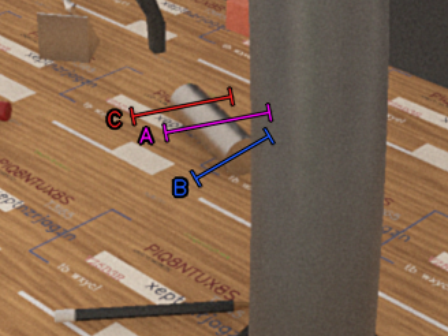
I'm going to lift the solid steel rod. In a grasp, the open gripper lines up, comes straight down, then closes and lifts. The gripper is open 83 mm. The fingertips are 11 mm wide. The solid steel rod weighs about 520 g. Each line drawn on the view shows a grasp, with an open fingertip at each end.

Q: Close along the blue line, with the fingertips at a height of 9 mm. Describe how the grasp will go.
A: It swings in the fingers, since they grip too far from its center of mass.
